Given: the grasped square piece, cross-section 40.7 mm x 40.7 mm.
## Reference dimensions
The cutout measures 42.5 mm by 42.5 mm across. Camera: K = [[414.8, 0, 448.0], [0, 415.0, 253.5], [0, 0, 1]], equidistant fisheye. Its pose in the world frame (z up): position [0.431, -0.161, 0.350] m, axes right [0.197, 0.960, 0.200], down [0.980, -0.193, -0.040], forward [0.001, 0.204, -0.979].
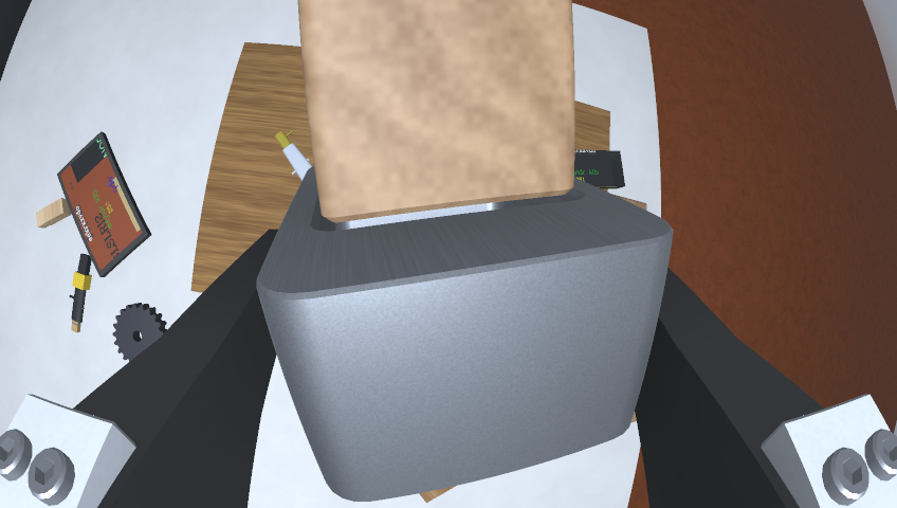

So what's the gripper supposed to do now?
It's lined up and straight, so guide it straight in.

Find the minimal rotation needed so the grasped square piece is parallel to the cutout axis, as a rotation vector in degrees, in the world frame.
[0, 0, 0]

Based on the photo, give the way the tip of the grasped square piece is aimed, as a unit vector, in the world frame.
[0.91, -0.04, -0.41]

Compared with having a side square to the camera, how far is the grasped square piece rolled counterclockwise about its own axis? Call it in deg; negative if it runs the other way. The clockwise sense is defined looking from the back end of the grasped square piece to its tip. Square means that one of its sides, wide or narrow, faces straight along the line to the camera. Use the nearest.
10

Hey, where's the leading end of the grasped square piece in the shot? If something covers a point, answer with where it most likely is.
[432, 180]

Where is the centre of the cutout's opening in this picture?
[433, 180]

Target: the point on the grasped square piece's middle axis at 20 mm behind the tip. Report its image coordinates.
[425, 76]

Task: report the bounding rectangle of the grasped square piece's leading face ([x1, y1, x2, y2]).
[329, 155, 570, 223]

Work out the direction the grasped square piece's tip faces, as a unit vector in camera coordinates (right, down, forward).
[0.06, 0.92, 0.40]

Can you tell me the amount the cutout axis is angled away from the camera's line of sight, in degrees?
77

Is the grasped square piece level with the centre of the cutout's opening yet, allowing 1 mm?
Yes

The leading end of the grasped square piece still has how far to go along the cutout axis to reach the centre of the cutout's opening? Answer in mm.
0 mm

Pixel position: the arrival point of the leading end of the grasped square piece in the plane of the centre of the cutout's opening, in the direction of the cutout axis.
[433, 180]
